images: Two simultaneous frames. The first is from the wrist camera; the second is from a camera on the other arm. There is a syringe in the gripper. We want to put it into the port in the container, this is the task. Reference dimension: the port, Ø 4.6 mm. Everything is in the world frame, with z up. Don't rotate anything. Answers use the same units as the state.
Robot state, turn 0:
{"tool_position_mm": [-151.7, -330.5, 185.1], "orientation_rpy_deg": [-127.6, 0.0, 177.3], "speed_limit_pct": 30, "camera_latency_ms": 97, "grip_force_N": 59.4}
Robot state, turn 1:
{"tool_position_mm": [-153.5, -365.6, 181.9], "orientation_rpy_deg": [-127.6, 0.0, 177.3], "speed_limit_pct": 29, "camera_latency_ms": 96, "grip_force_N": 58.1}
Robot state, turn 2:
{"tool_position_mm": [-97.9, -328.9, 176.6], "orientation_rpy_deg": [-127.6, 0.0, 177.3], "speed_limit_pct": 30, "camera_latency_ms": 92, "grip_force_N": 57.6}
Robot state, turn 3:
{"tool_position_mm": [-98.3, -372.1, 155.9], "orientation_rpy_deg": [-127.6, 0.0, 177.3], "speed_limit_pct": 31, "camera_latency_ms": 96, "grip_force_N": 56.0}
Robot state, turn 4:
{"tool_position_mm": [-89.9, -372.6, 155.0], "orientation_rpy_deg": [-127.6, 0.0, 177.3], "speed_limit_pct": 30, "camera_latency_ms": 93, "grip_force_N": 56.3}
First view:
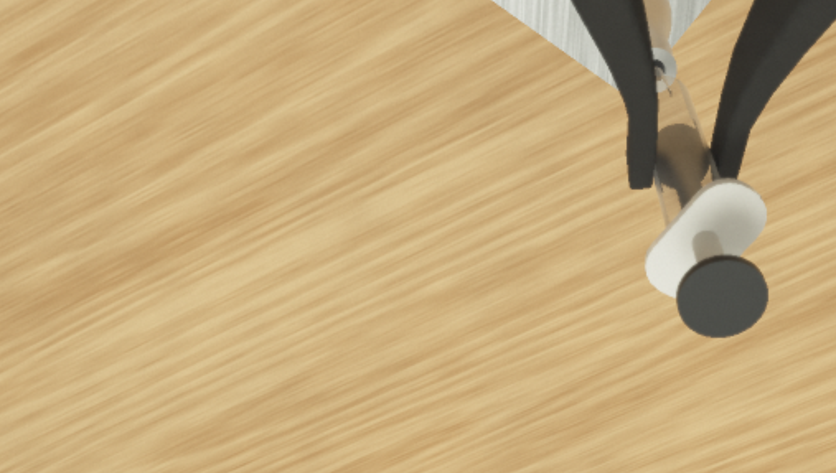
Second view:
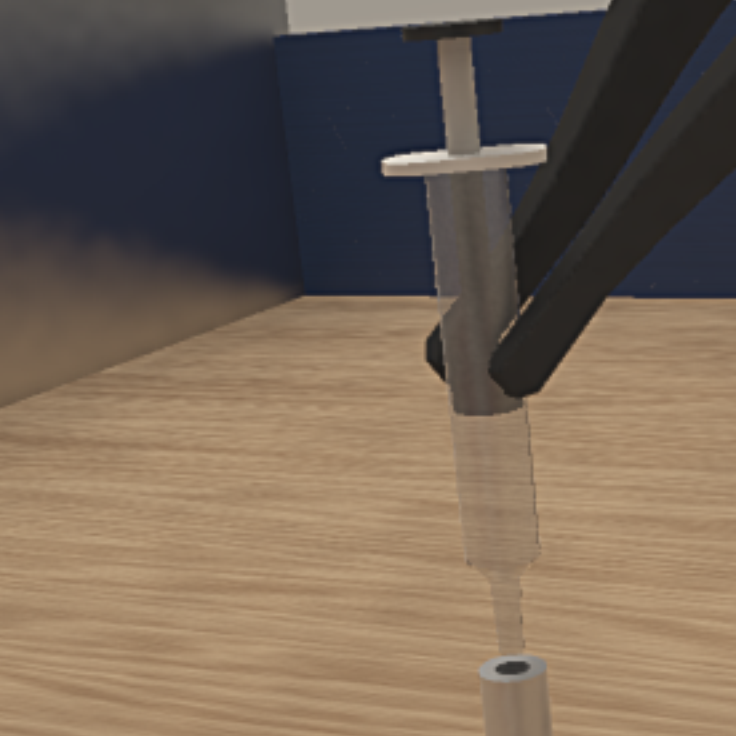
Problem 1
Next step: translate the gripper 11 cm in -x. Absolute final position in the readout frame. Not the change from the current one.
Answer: [-199.9, -372.6, 155.0]

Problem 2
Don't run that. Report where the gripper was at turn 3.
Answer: [-98.3, -372.1, 155.9]

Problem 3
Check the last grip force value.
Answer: 56.3 N
